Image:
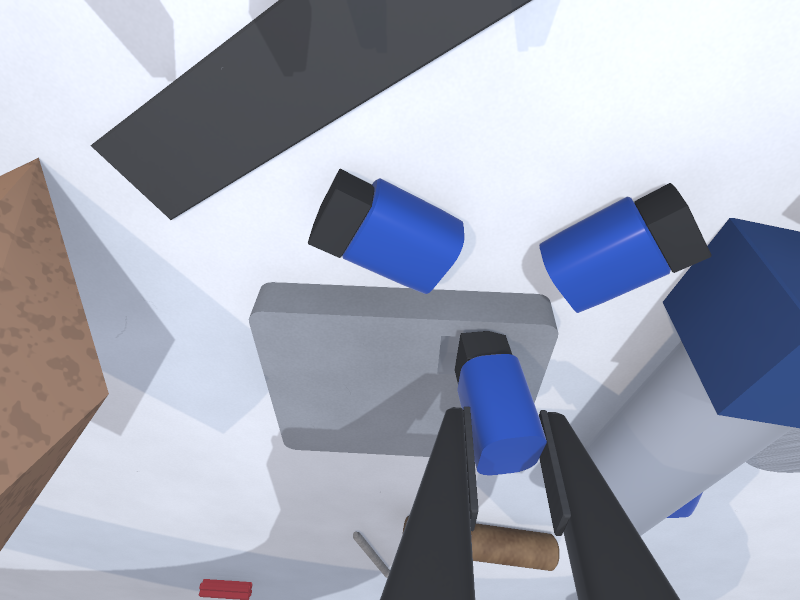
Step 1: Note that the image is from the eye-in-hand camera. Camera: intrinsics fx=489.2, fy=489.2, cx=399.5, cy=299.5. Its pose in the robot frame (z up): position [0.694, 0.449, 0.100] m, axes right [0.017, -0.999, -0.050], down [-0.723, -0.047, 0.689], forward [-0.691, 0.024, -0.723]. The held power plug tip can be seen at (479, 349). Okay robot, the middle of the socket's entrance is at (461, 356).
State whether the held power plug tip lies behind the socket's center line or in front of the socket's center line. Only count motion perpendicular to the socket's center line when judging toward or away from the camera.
In front
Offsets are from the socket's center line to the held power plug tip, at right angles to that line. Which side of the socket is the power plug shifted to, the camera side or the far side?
The camera side, 4 mm.
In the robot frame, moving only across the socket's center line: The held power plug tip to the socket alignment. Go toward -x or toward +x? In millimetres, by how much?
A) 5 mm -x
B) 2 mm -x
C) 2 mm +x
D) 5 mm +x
A
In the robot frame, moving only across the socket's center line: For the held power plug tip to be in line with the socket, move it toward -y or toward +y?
+y
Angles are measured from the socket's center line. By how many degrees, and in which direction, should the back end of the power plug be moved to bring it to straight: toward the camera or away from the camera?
4.8°, toward the camera
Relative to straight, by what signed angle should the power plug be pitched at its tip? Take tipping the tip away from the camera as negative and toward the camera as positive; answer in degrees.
-4.8°
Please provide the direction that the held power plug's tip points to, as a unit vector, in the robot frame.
[0.06, 0.17, -0.98]
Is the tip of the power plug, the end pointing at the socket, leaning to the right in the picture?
No
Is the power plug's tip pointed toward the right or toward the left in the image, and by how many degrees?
Toward the left, 9.2°
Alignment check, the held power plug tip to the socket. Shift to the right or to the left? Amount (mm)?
5 mm left
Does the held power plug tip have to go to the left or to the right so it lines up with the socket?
Left
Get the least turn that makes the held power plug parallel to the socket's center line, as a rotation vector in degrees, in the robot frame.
[-10, 3, 0]
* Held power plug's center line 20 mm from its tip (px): (498, 415)
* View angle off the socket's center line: 50.2 deg
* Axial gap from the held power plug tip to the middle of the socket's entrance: 1 mm
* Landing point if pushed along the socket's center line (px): (479, 345)
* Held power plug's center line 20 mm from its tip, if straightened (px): (485, 413)
